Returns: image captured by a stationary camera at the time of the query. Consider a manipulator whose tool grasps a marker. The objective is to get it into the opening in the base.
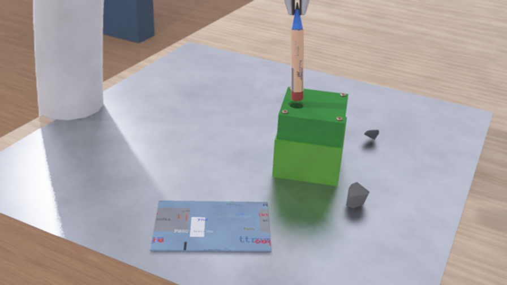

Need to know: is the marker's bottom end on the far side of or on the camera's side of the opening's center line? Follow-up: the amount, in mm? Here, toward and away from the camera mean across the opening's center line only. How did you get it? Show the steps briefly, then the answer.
Leading end at [297, 99], opening at [296, 104]
Gap along the axis ≈ 5.2 mm
Pushed straight in, it lands at [296, 103]
Its miss has a component of 0.8 px away from the camera
Scale that way ≈ 0.46 px/mm
Offset = 0.8 / 0.46 = 1.7 mm
Final answer: Far side, 1.7 mm

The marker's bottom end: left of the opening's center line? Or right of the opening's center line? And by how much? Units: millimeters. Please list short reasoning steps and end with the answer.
Leading end at [297, 99], opening at [296, 104]
Gap along the axis ≈ 5.2 mm
Pushed straight in, it lands at [296, 103]
Its miss has a component of 0.2 px right
Scale that way ≈ 1.01 px/mm
Offset = 0.2 / 1.01 = 0.2 mm
Final answer: Right, 0.2 mm

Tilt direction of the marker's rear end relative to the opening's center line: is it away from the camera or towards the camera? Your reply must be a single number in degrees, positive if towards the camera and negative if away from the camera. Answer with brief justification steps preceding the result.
If it were straight, the marker would be seen about 64° from end-on
It's seen about 70° from end-on
Its rear end leans 70 - 64 = 6° away from the camera, so its leading end points towards the camera
Final answer: -6
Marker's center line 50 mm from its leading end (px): [297, 49]
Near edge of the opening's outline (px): [296, 107]
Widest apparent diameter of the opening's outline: 14 px
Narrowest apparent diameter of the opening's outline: 6 px
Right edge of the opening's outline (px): [303, 105]
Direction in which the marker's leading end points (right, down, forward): [0.03, 0.92, 0.40]
